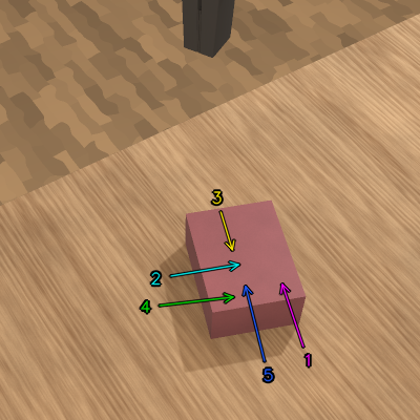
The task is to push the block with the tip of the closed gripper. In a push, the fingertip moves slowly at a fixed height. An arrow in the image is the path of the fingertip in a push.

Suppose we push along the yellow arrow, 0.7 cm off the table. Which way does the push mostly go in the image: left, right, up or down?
down

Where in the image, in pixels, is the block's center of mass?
(241, 268)

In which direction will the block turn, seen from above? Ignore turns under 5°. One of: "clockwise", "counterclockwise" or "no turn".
no turn
